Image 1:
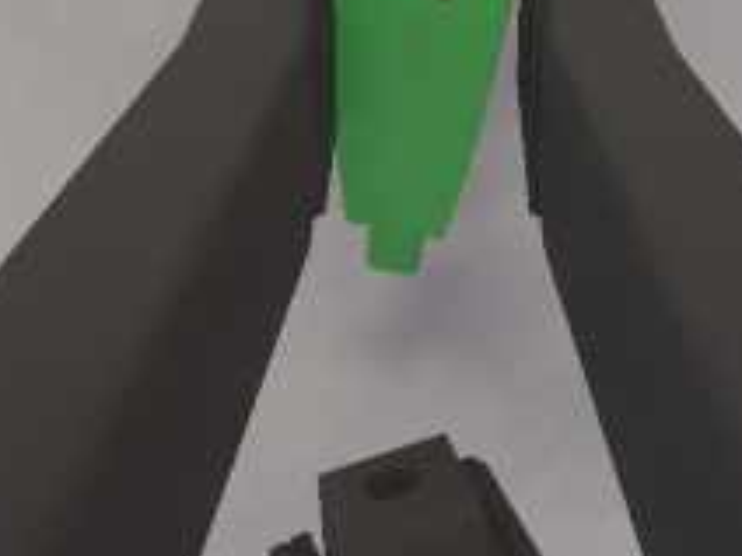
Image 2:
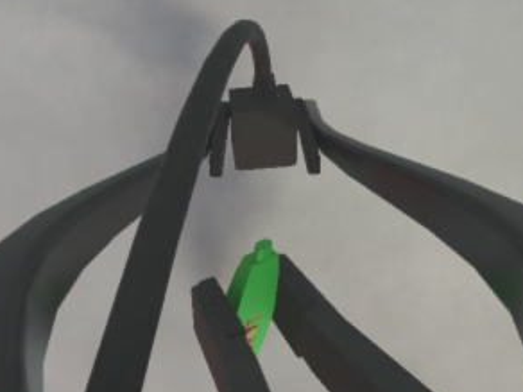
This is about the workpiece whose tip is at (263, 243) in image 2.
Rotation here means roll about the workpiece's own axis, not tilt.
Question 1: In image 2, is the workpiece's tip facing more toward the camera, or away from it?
Toward
